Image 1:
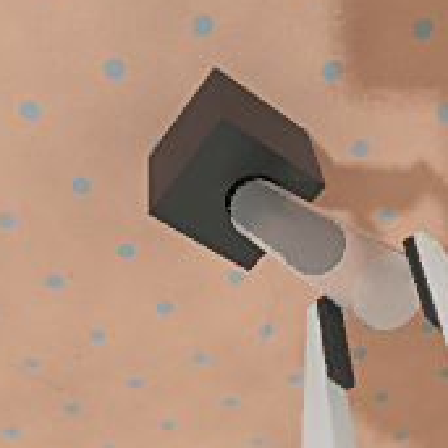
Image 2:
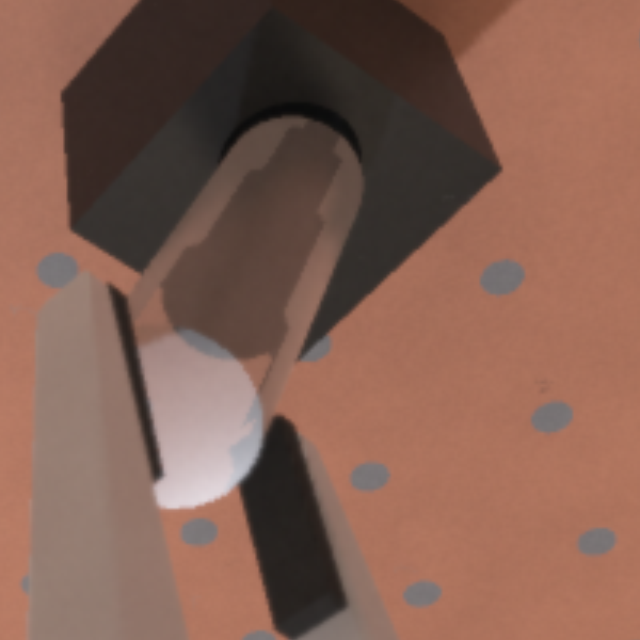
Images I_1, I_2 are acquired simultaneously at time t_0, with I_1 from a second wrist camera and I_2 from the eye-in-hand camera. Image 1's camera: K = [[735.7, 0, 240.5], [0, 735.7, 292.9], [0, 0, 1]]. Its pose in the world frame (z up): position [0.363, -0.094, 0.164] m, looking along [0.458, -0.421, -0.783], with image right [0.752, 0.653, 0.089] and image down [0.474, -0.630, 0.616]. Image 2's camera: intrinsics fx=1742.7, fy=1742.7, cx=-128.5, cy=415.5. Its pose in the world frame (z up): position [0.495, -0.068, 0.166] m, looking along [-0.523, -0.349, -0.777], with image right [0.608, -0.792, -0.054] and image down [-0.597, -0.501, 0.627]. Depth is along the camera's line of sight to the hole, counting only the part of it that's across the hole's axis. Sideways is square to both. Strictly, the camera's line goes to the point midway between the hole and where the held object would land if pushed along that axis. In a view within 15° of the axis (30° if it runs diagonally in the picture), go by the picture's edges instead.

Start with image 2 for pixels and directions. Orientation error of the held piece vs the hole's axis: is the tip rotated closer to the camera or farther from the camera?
farther
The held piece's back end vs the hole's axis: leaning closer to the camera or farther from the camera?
closer
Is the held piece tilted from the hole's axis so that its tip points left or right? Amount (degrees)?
right, 12°
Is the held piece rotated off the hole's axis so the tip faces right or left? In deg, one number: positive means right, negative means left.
+12
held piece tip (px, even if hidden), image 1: (255, 207)
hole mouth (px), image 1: (254, 200)
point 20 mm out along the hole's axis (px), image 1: (263, 244)
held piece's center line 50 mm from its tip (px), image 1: (349, 265)
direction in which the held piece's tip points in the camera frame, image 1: [-0.34, -0.33, 0.88]
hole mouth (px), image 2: (289, 164)
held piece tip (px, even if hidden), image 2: (292, 182)
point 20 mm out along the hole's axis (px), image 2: (315, 269)
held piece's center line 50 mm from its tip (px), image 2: (201, 346)
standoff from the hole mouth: 4 mm
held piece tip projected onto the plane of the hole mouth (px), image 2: (288, 164)
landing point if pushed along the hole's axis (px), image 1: (254, 200)
